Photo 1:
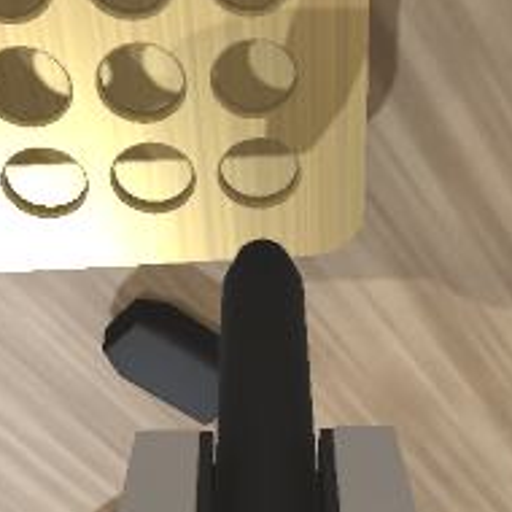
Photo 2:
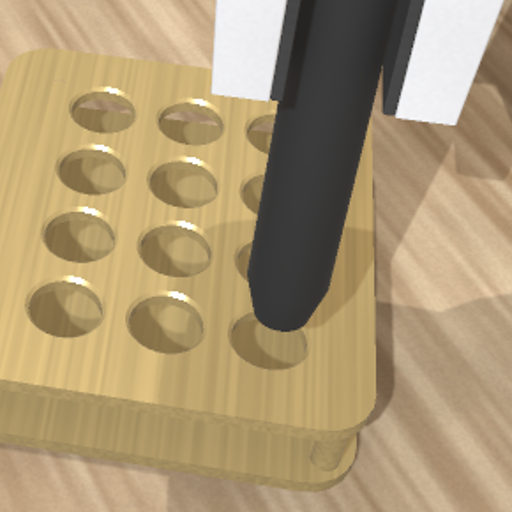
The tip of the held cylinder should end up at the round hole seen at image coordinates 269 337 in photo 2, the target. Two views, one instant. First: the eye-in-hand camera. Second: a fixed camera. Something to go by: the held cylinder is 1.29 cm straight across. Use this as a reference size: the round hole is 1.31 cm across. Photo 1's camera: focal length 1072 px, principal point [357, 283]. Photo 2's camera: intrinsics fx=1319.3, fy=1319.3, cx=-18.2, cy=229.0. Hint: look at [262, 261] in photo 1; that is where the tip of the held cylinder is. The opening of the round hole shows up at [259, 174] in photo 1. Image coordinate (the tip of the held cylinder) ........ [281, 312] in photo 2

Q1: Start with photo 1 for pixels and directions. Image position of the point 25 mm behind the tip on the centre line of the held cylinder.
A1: [264, 356]
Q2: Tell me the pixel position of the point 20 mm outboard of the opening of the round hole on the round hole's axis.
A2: [264, 244]
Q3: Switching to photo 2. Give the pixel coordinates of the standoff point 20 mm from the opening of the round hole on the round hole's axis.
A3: [290, 259]
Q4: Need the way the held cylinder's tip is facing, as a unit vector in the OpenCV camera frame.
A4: [0.00, 0.75, 0.66]
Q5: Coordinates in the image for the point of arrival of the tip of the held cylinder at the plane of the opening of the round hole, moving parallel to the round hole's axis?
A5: [265, 369]
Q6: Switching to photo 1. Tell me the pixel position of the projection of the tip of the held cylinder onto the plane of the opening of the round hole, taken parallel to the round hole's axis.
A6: [259, 208]
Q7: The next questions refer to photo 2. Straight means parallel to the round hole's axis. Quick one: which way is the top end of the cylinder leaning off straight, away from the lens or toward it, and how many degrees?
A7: Away from the lens, 4°
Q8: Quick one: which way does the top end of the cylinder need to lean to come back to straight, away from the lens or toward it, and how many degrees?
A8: Toward the lens, 4°
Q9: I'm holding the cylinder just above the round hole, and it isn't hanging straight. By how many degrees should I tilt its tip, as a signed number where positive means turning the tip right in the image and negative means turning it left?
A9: -2°
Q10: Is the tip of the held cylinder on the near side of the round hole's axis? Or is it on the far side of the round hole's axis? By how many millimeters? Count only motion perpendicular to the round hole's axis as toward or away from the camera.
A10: 7.2 mm to the near side
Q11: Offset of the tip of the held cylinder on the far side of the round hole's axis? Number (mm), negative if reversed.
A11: -7.2
